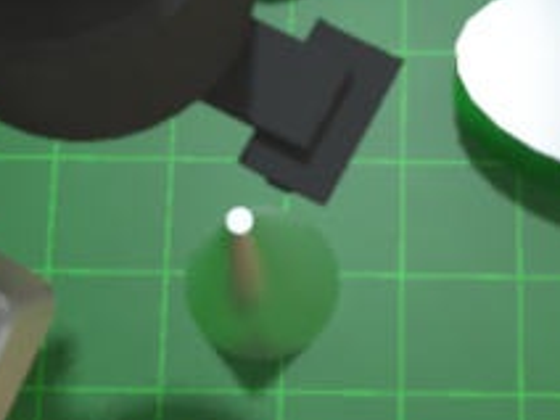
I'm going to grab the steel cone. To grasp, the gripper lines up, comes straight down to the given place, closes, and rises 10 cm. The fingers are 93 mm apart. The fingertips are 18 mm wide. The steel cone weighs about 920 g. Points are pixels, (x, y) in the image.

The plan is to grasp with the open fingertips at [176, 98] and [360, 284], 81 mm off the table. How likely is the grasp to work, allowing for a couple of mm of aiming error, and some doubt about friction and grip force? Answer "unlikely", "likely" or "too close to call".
unlikely
